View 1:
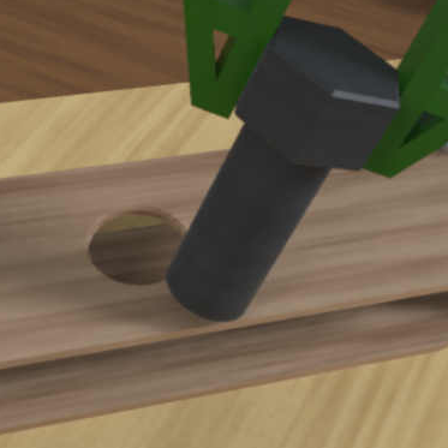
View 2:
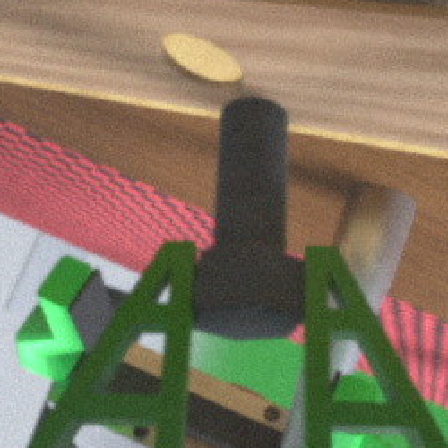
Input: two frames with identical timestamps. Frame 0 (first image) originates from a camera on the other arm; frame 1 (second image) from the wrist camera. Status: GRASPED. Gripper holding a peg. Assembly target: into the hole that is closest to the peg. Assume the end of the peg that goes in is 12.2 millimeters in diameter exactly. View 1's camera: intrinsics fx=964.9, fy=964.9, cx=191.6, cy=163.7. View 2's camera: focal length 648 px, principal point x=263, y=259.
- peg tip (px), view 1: x=207, y=288
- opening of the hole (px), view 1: x=138, y=243
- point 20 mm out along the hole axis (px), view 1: x=144, y=142
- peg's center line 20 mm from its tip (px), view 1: x=269, y=178
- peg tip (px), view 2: x=253, y=118
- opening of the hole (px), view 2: x=200, y=63
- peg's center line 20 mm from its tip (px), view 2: x=250, y=218
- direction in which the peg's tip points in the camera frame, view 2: [0.02, -0.92, 0.40]
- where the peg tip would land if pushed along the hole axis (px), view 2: x=258, y=107
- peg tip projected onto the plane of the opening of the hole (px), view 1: x=205, y=298

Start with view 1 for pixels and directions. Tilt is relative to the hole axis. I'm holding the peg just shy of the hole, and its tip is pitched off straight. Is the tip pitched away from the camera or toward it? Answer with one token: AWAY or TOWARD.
TOWARD

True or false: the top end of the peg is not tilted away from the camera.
False

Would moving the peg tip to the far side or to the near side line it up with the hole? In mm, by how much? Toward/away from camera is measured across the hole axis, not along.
far side, 9 mm

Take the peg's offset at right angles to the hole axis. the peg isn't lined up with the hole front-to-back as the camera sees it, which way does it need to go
back, away from the camera

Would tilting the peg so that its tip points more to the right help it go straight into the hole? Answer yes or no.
yes

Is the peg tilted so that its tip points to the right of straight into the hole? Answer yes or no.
no

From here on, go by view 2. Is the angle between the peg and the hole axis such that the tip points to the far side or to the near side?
far side

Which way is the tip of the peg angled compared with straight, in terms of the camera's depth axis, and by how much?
Away from the camera, 14°
